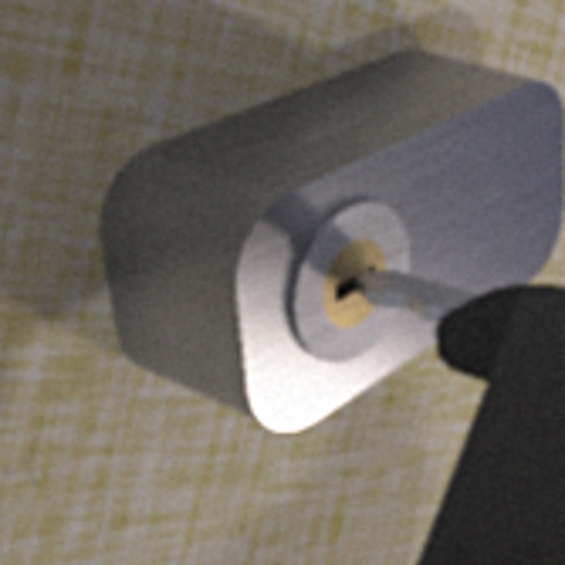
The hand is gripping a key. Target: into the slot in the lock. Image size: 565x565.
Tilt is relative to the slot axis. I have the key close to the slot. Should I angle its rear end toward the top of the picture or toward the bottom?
Bottom
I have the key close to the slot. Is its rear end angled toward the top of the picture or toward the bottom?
Top
